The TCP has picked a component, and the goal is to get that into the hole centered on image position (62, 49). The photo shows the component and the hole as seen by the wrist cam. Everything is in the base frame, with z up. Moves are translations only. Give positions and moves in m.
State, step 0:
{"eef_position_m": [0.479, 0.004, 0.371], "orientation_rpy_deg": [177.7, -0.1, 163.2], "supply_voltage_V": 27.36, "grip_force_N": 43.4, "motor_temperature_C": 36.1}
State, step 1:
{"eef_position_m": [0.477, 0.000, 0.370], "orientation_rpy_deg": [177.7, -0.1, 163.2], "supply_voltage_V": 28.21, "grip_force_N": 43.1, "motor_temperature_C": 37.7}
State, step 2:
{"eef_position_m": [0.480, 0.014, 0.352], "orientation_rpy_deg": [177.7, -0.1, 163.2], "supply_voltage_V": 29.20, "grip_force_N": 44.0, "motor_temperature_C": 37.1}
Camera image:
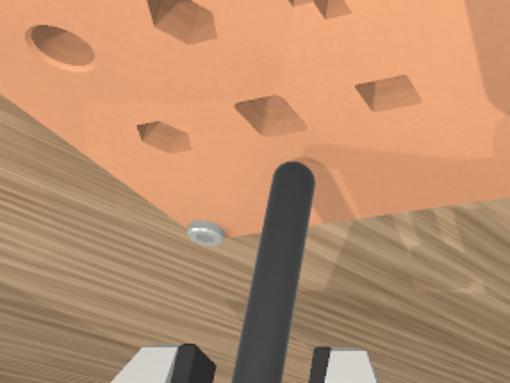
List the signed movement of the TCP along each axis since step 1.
[0.003, 0.014, -0.018]
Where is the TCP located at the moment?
[0.480, 0.014, 0.352]
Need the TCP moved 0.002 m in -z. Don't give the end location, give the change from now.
[0.000, 0.000, -0.002]
